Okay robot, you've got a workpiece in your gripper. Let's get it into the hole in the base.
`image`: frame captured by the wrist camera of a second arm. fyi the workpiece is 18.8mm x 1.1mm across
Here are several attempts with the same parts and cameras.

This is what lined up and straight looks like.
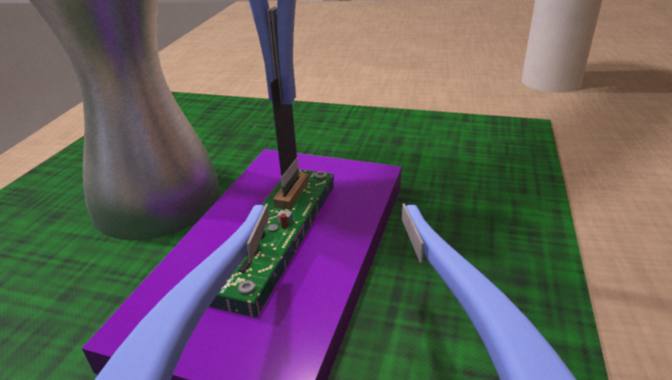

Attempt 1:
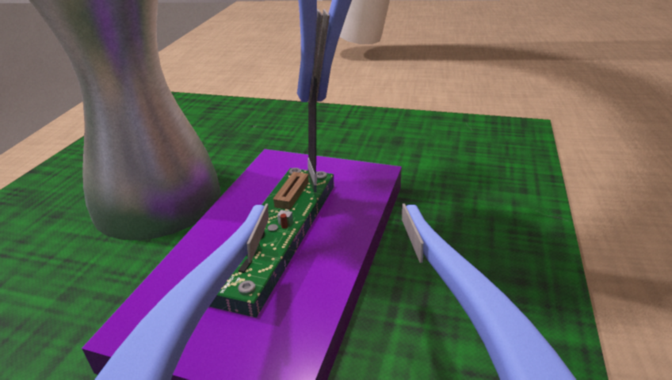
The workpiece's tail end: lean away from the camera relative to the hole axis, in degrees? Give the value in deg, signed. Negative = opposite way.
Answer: 4
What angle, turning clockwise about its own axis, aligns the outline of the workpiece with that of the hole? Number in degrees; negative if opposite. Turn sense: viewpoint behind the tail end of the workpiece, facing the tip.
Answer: 30
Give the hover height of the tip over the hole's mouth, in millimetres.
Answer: 1 mm

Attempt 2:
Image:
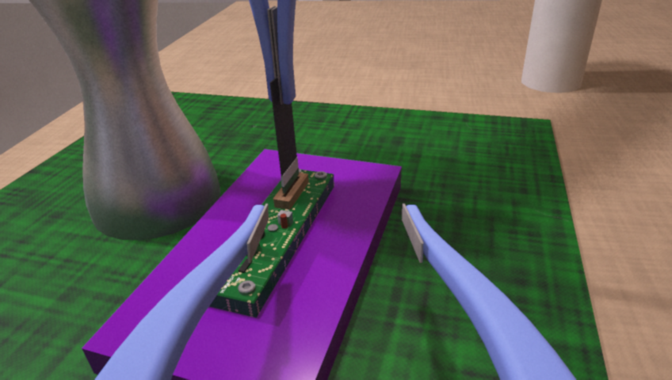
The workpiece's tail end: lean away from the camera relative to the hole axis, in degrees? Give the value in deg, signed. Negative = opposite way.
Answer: 0
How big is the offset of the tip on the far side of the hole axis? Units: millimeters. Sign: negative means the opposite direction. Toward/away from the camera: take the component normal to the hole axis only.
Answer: 0
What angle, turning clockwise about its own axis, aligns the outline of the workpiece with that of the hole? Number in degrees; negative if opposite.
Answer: 0
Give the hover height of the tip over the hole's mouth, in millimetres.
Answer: 1 mm

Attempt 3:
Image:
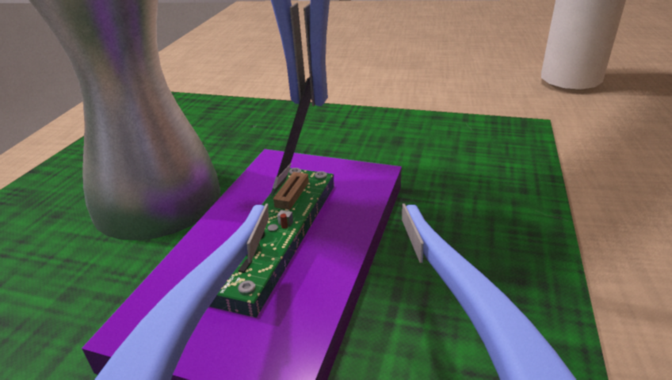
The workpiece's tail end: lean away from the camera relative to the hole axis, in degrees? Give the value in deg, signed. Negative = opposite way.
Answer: 3
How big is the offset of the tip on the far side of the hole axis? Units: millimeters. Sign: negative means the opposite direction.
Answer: -13
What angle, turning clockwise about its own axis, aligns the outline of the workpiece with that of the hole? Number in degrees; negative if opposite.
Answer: 4
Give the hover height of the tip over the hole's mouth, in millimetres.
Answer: 8 mm

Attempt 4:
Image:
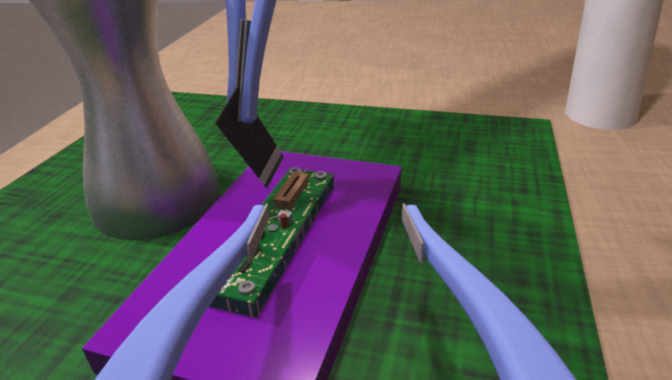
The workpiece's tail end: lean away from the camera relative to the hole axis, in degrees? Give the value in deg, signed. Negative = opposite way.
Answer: -27
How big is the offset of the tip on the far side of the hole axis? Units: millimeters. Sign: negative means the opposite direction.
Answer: 4
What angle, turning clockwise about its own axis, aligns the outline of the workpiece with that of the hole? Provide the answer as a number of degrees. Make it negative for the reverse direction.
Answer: -10
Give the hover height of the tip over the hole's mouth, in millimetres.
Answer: 7 mm

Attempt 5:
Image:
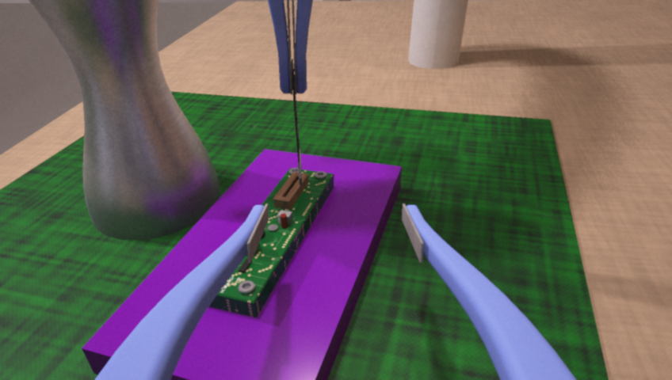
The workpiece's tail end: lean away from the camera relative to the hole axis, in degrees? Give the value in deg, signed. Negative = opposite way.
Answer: 2
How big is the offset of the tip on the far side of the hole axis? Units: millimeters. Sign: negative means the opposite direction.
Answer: 2
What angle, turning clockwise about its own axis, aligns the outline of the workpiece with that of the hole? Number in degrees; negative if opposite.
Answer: 22
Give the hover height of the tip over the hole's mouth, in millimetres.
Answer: 4 mm

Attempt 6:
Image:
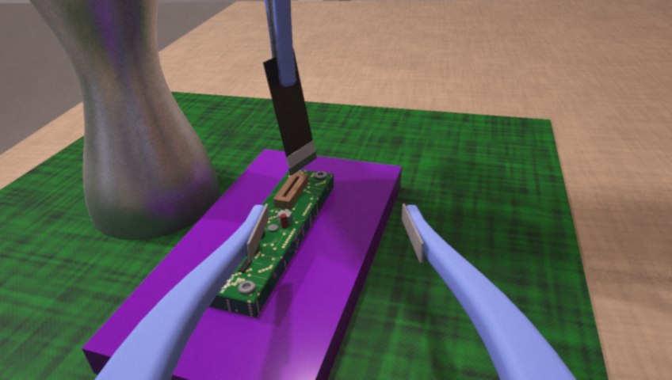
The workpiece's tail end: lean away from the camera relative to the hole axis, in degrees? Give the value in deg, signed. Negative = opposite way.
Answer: 3
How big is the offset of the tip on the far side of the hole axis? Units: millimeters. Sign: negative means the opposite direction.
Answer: 3
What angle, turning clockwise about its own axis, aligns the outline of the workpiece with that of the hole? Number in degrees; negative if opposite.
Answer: -21
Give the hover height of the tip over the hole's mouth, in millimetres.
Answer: 9 mm

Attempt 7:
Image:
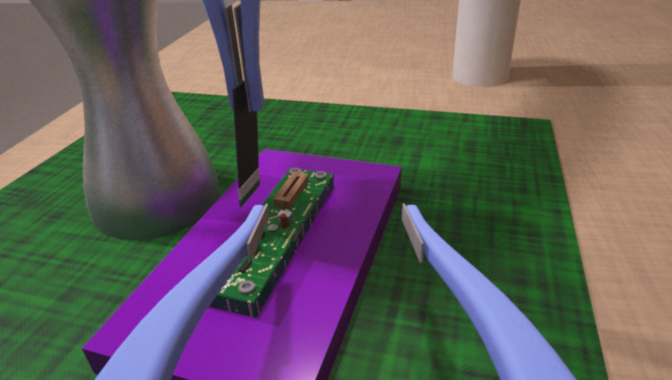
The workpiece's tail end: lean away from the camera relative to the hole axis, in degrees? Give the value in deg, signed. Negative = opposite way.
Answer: -3
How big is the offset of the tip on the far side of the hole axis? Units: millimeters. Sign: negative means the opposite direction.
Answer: -15
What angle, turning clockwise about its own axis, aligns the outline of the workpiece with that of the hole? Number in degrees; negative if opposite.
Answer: 0
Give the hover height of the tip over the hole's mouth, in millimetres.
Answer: 7 mm
